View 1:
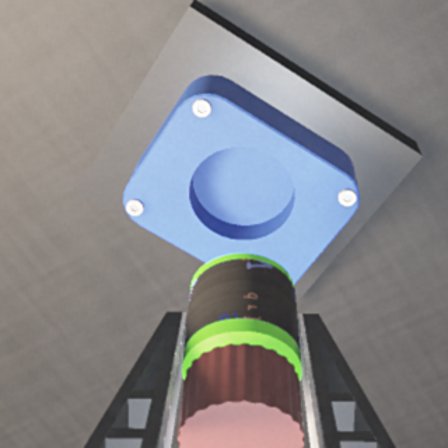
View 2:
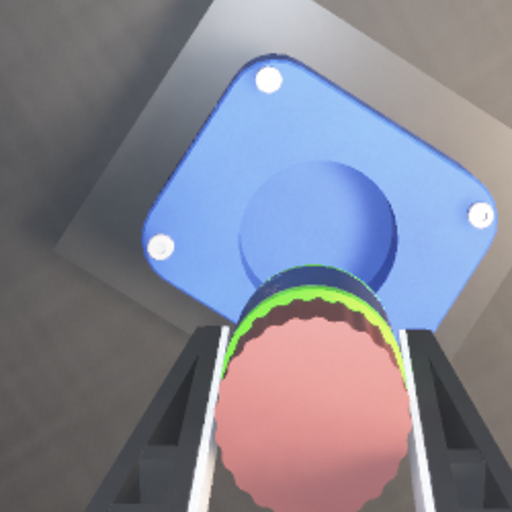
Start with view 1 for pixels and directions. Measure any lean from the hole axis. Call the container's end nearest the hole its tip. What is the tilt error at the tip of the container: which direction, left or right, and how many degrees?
Left, 4°
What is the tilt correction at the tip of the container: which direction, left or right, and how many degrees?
Right, 4°
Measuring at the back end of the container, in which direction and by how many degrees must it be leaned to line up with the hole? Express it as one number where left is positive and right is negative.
+4°
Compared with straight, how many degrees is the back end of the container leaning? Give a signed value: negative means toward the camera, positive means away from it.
+7°
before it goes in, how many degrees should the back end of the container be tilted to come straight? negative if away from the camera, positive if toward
+7°
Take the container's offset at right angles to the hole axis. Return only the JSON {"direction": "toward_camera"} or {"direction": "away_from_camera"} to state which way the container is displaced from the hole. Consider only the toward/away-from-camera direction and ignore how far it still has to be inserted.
{"direction": "toward_camera"}
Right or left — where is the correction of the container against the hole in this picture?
Left
